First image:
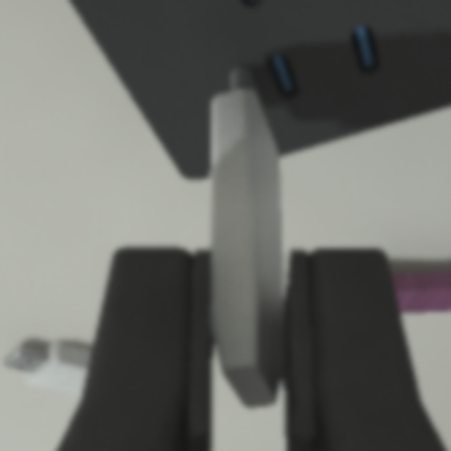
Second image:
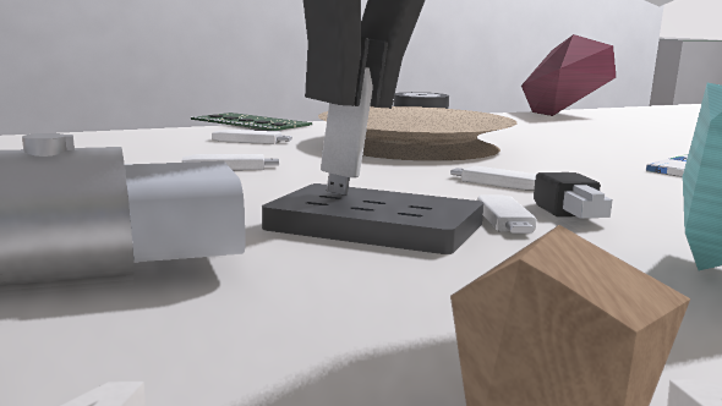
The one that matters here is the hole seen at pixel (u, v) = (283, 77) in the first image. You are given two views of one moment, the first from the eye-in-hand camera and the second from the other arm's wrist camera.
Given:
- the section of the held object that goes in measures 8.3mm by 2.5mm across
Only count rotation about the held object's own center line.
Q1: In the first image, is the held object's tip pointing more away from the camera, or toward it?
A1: away

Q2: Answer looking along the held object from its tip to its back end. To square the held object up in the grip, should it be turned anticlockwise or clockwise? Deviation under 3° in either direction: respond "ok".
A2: anticlockwise

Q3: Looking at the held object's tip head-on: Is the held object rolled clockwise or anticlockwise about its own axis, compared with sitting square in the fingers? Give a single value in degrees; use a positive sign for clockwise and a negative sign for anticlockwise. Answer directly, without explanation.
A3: 17

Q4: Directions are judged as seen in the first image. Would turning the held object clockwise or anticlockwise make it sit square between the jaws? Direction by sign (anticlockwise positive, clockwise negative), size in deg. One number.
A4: -17

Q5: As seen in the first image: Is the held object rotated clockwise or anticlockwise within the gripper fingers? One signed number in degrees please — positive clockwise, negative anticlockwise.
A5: -17
